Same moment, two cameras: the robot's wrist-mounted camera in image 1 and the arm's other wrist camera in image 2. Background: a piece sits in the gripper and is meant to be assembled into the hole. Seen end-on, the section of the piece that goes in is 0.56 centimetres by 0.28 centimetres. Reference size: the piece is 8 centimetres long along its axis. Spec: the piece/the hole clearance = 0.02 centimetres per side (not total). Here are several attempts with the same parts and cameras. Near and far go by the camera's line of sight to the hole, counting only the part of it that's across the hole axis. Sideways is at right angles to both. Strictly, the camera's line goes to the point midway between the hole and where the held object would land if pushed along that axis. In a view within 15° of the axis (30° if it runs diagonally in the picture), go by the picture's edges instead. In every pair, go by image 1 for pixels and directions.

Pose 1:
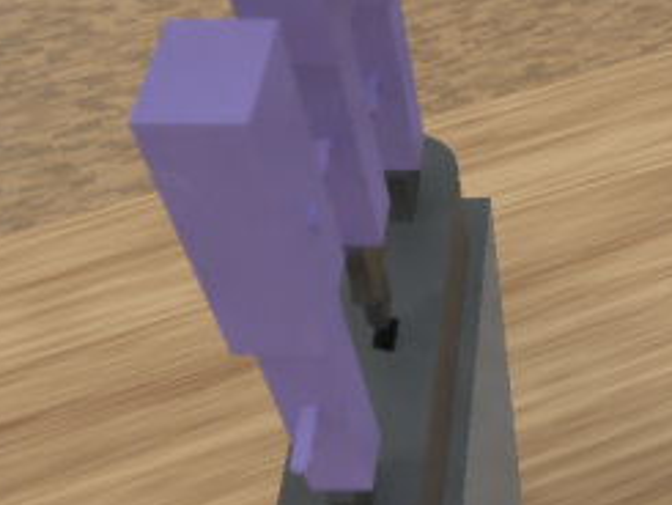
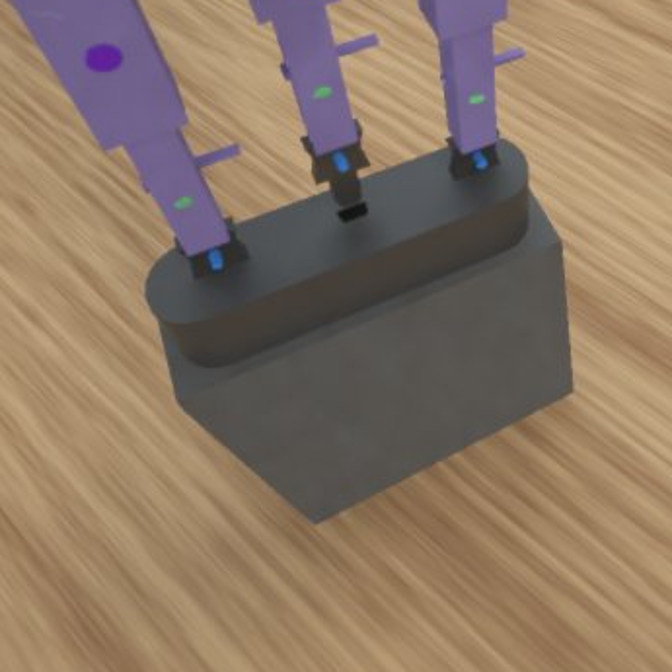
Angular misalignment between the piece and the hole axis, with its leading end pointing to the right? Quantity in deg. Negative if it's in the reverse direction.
0
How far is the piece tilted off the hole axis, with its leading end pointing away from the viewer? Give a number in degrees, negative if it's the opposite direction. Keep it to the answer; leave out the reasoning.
0
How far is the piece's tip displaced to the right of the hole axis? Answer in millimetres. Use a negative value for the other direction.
0

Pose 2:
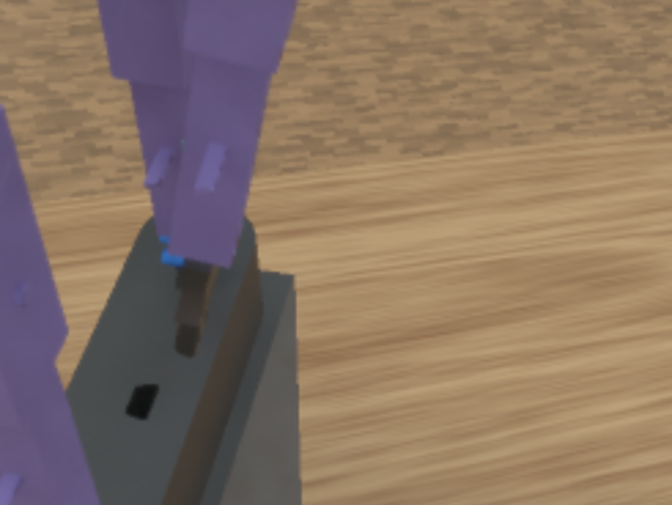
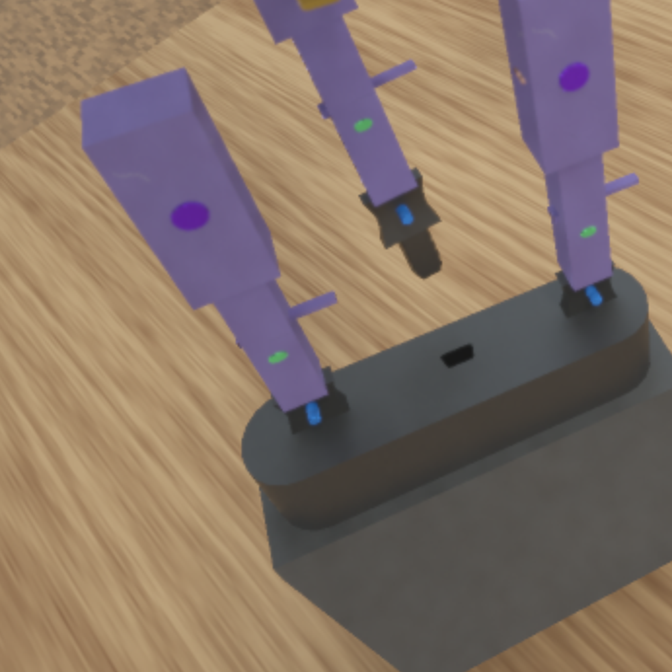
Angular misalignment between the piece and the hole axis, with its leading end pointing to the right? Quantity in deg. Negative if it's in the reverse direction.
-12
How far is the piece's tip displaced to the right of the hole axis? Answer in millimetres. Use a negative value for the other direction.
7

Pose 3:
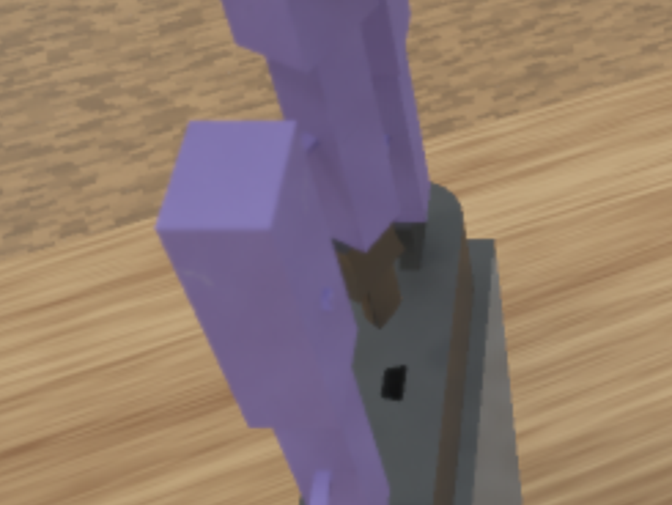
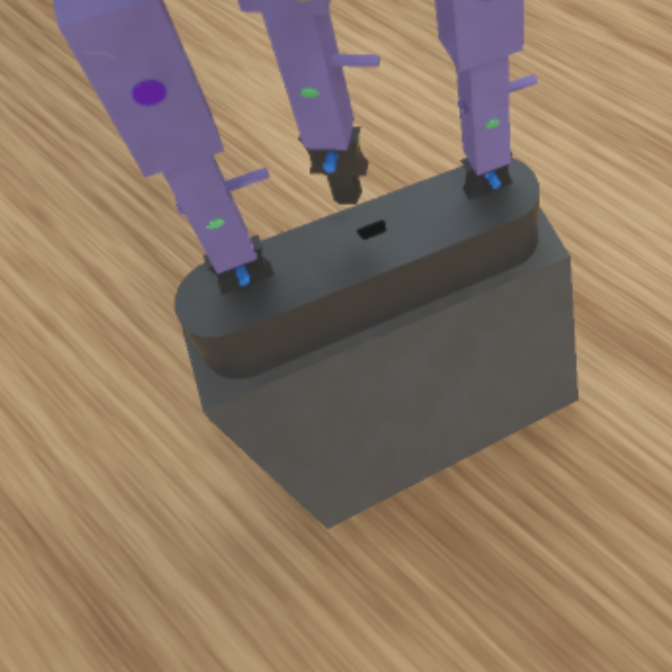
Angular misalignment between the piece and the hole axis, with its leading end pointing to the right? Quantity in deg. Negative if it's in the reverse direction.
0
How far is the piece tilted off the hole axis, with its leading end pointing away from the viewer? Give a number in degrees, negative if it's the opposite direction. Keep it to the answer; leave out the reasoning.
0
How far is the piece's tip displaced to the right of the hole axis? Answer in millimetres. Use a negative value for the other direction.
1

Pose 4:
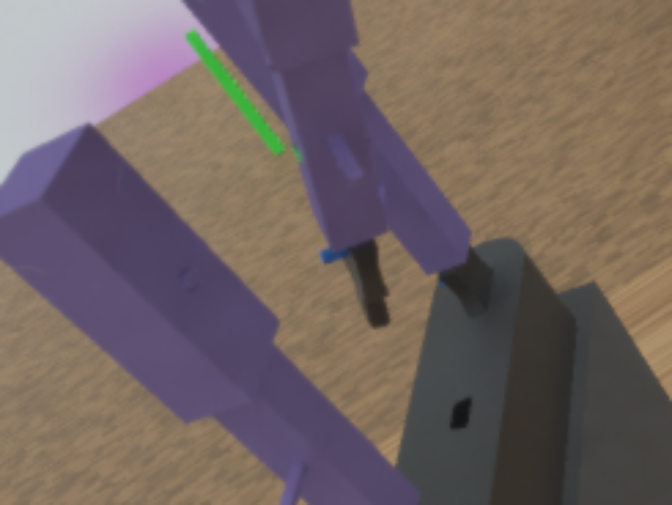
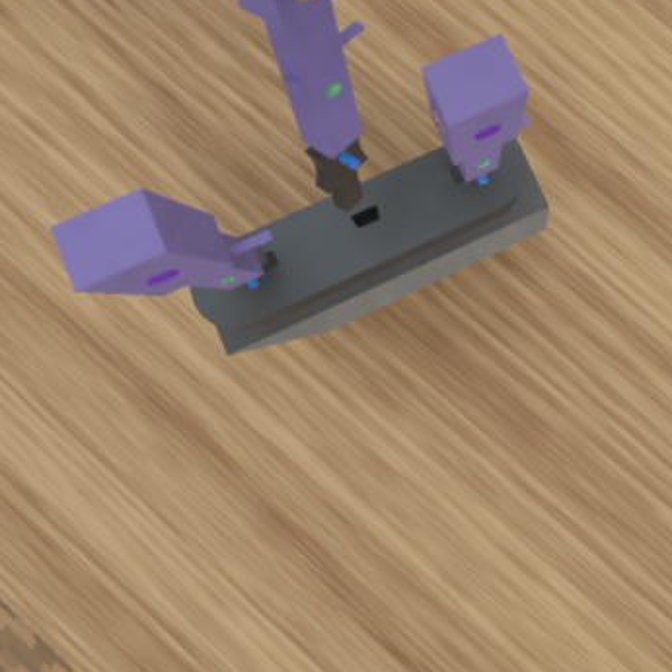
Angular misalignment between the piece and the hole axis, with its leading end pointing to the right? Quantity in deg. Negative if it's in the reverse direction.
-16
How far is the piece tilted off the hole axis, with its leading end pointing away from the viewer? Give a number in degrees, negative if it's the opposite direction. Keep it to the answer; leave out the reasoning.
24
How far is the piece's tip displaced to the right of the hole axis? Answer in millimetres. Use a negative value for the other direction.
0

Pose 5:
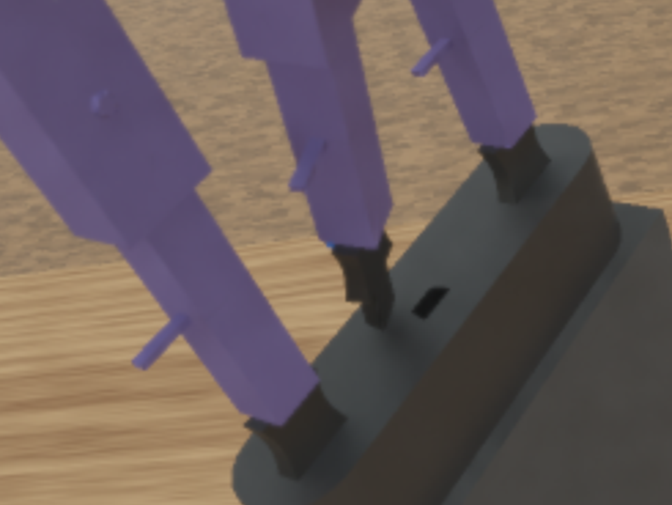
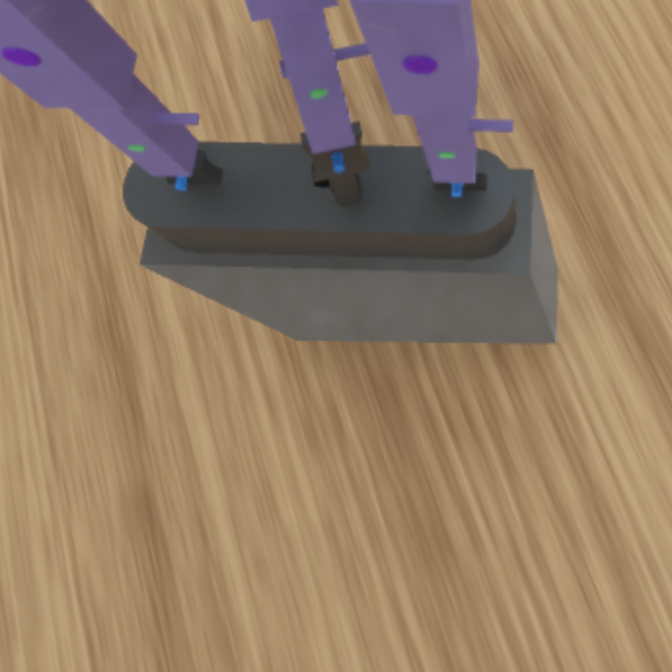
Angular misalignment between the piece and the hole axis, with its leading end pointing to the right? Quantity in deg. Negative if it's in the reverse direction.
-9
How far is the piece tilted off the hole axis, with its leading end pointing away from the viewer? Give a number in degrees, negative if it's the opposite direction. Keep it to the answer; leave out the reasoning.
14
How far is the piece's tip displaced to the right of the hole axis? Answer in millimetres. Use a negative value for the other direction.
-7

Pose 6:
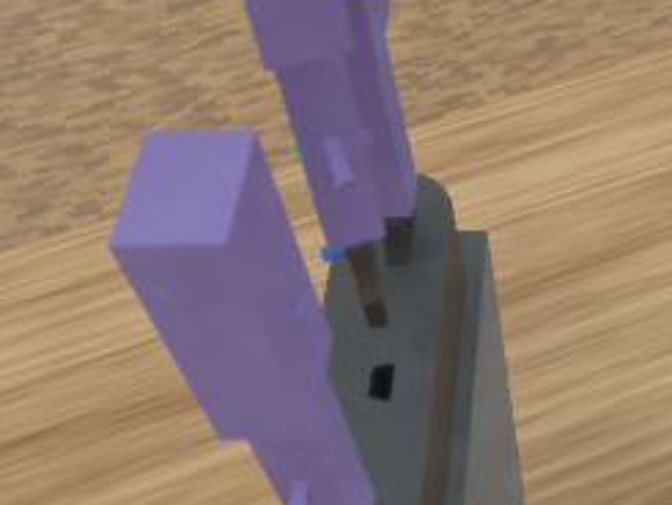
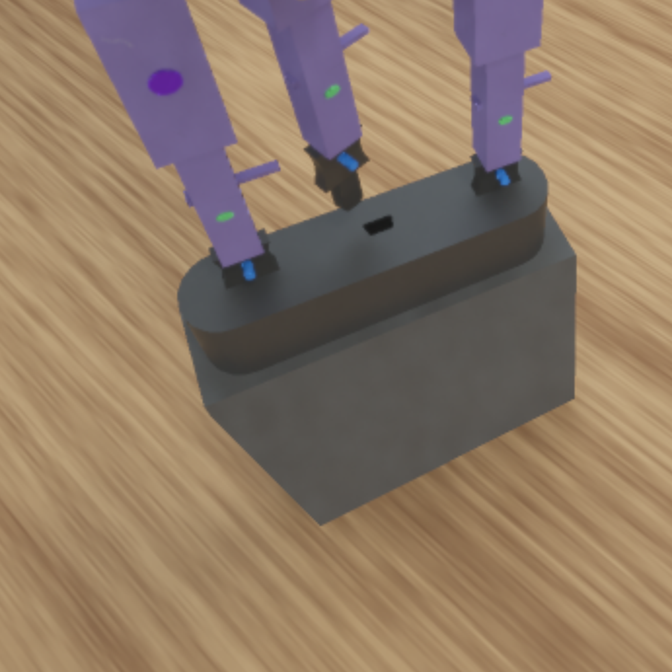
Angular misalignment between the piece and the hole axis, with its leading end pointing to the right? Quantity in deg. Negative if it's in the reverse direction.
-1
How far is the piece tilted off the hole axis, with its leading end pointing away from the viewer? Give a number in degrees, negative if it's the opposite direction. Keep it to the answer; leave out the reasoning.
-1
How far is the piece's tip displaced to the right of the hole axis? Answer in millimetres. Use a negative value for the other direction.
2
